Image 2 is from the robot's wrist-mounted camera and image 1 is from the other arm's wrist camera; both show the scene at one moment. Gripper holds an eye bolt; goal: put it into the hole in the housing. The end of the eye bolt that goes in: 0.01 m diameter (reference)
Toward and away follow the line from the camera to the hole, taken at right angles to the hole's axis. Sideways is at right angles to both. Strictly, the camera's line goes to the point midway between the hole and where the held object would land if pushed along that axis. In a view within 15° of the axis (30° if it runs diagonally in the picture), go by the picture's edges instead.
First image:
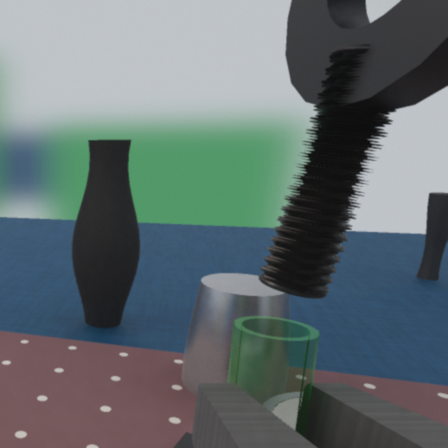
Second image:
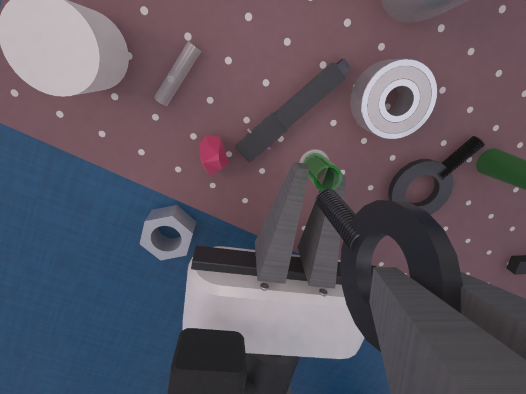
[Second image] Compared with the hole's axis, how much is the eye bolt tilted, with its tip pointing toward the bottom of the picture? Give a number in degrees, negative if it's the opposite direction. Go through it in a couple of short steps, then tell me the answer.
Tip at [325, 197]
30 mm back along its center line: [358, 238]
If it were straight, that would be at [350, 229]
The difference has a component of 10.2 px toward the bottom of the picture
At about 2.56 px/mm, that's 10.2 / 2.56 = 4.0 mm
Its back end leans asin(4.0 / 30) = 8° that way, so its tip points toward the top of the picture
Answer: -8
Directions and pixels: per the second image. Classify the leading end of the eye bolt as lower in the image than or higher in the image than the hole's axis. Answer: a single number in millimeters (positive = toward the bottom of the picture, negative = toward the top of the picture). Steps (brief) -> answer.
Tip at [325, 197], hole at [328, 178]
Gap along the axis ≈ 8.7 mm
Pushed straight in, it lands at [320, 191]
Its miss has a component of 12.4 px toward the bottom of the picture
Scale that way ≈ 2.04 px/mm
Offset = 12.4 / 2.04 = 6.1 mm
Answer: 6.1
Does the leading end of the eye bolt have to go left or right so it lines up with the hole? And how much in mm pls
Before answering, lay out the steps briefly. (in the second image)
Tip at [325, 197], hole at [328, 178]
Gap along the axis ≈ 8.7 mm
Pushed straight in, it lands at [320, 191]
Its miss has a component of 6.4 px left
Scale that way ≈ 2.11 px/mm
Offset = 6.4 / 2.11 = 3.0 mm
Answer: 3.0 mm right
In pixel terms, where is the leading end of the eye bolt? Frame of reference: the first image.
[290, 287]
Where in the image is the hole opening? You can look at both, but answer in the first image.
[275, 327]
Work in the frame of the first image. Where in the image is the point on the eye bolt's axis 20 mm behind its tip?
[337, 155]
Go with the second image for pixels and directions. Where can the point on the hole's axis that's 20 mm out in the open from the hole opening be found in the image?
[342, 193]
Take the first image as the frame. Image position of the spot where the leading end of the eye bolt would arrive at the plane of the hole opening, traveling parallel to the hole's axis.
[284, 340]
